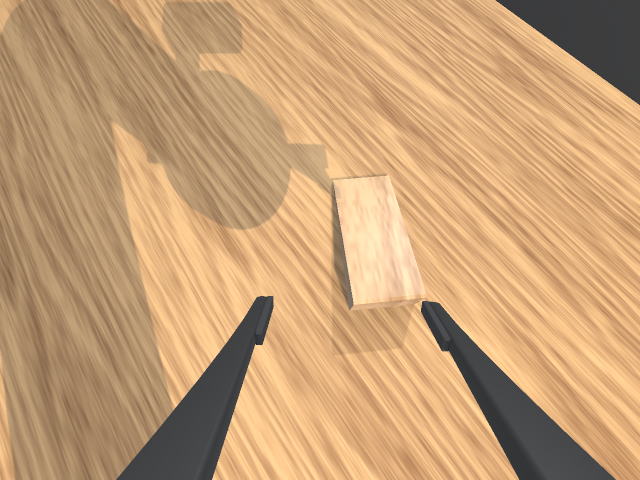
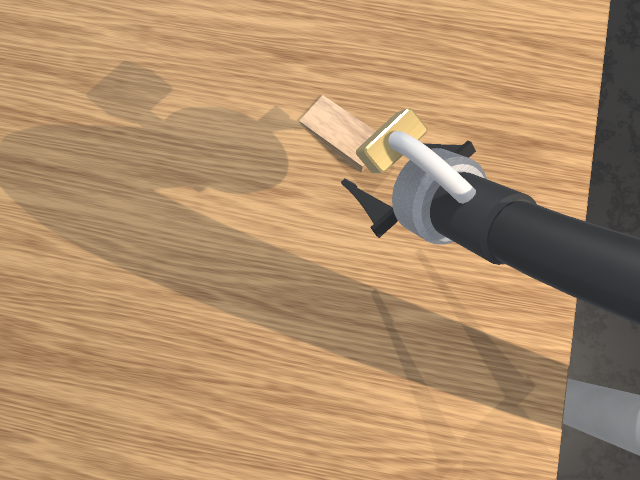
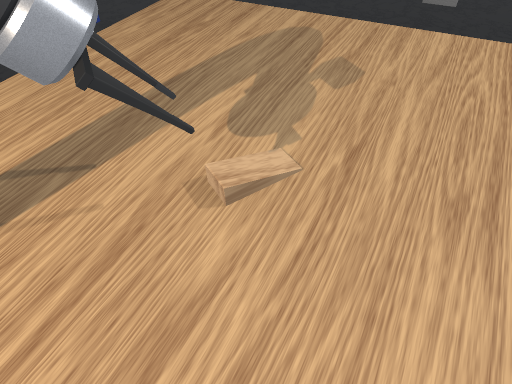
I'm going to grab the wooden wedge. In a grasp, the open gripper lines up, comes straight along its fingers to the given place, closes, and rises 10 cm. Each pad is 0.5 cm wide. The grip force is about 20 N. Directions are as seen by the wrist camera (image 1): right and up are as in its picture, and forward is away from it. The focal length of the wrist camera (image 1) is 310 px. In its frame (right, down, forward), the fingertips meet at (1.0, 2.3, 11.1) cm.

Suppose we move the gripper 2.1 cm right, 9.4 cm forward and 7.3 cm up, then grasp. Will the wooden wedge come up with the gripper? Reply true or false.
false

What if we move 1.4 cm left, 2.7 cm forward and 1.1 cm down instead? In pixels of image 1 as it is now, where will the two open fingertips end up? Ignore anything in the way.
(251, 314) and (370, 318)
